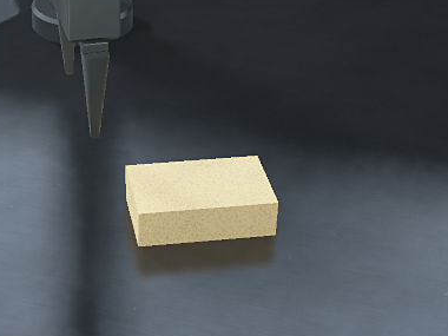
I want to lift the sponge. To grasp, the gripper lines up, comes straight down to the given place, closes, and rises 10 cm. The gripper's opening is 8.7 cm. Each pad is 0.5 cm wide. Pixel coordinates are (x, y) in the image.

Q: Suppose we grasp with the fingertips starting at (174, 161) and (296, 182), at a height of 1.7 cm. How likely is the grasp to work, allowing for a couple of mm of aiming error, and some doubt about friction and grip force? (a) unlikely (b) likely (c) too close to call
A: a
